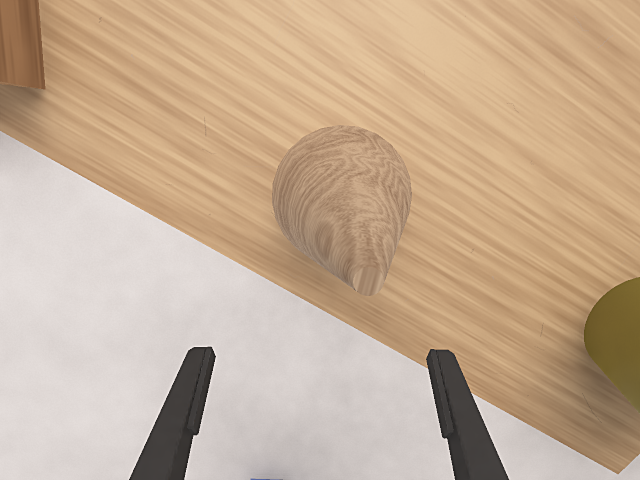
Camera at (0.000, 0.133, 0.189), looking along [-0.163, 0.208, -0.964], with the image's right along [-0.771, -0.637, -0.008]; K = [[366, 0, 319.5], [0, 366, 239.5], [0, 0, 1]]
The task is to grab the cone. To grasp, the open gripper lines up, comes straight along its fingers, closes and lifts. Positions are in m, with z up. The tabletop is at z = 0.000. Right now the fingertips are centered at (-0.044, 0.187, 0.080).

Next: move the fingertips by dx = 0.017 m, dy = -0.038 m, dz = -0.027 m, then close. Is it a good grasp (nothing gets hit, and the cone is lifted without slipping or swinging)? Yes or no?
Yes
